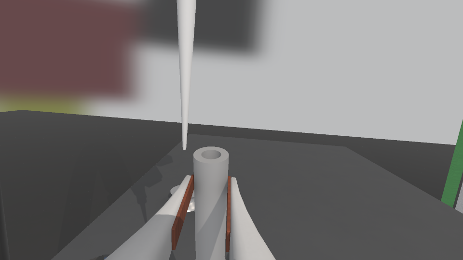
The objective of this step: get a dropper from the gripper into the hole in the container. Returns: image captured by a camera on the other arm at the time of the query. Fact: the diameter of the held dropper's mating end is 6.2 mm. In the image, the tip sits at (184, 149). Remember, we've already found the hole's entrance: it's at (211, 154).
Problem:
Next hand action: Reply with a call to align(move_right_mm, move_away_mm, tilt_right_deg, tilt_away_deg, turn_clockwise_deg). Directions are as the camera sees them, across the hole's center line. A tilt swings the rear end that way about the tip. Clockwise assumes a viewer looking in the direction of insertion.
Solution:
align(9.9, 0.7, -3, -3, 0)
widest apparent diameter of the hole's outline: 20 px
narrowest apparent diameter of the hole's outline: 9 px
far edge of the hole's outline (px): (210, 149)
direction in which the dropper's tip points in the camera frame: [-0.08, 0.94, 0.32]
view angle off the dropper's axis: 66°
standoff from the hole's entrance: 2.9 mm
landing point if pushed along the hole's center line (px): (184, 156)
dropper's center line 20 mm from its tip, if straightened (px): (182, 95)
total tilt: 4°
